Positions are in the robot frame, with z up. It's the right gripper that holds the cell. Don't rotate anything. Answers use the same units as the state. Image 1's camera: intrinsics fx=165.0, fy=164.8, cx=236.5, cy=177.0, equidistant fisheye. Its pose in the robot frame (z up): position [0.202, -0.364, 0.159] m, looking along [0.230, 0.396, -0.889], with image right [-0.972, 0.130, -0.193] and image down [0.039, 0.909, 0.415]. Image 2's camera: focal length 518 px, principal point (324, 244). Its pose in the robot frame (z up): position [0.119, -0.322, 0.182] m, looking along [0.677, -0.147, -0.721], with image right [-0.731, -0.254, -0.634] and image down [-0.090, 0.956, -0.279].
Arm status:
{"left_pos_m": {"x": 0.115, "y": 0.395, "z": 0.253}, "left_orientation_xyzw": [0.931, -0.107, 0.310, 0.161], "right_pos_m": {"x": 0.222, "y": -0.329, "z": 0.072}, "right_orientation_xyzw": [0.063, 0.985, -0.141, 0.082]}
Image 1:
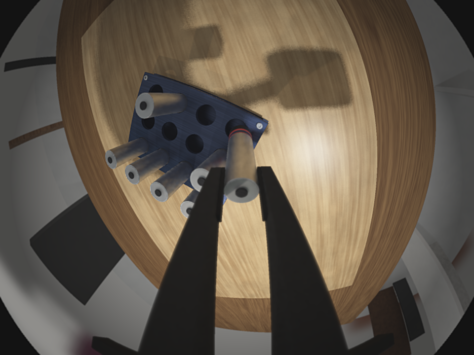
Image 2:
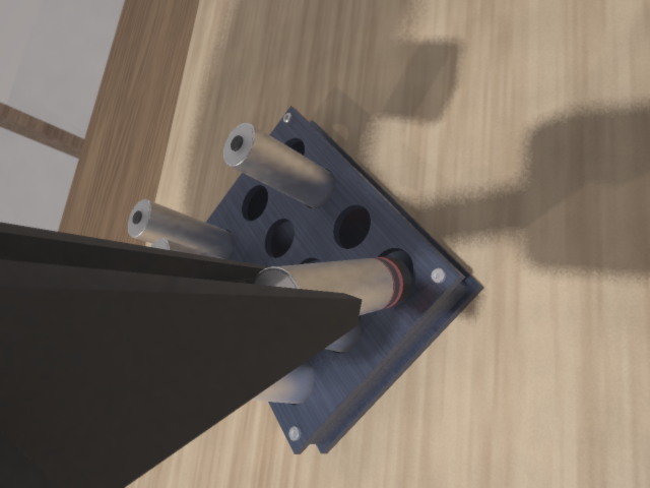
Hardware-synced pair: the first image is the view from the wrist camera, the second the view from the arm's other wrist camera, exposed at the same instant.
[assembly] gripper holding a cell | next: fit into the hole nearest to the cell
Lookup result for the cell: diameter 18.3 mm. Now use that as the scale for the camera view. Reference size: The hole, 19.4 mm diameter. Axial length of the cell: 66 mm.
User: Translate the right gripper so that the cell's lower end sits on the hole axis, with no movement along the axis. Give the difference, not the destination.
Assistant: {"x": 0.004, "y": -0.004, "z": 0.000}

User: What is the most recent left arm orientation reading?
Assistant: [0.931, -0.107, 0.310, 0.161]

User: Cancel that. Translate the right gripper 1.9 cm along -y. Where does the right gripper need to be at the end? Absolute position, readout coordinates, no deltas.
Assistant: {"x": 0.222, "y": -0.348, "z": 0.072}
